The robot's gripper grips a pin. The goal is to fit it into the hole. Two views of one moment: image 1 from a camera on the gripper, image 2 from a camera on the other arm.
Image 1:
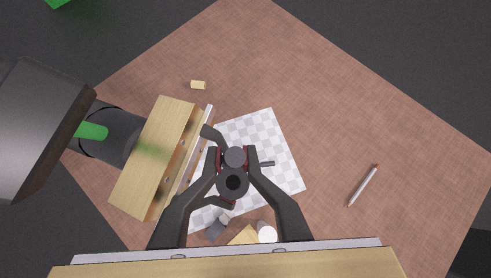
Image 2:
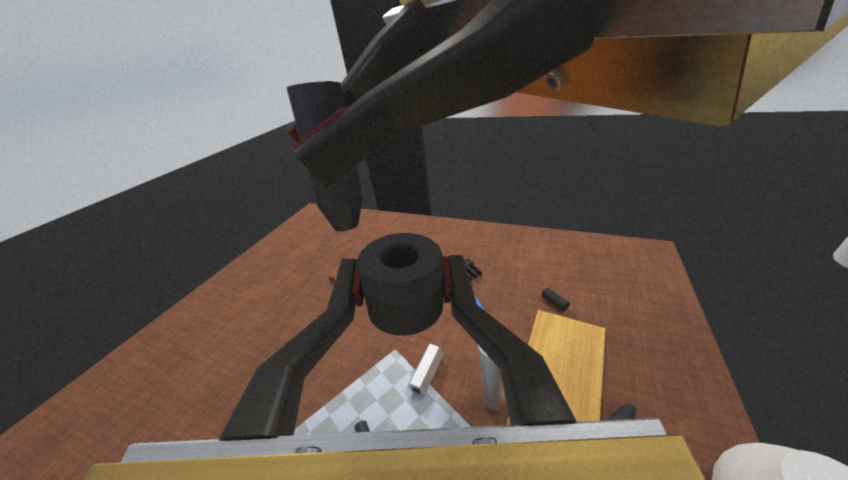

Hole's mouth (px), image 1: (232, 182)
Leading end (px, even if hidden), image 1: (227, 161)
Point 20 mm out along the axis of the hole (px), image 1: (231, 182)
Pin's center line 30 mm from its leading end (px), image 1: (233, 157)
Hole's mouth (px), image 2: (399, 254)
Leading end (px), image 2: (346, 227)
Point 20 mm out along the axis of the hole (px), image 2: (393, 199)
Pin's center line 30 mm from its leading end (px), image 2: (319, 108)
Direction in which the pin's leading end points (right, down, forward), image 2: [0.12, 0.92, 0.38]
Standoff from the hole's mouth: 16.7 mm
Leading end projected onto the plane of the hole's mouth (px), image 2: (356, 274)
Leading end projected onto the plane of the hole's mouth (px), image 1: (228, 163)
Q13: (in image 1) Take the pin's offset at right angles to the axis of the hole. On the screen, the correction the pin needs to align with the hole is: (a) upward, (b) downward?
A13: (b) downward
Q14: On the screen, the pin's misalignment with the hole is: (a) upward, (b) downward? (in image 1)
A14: (a) upward
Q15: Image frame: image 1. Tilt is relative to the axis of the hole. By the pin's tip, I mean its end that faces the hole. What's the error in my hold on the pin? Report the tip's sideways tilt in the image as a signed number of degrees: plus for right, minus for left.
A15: -12°
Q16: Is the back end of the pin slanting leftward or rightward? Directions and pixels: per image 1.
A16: It slants rightward.
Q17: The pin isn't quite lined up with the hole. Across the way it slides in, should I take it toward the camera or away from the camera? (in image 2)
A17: away
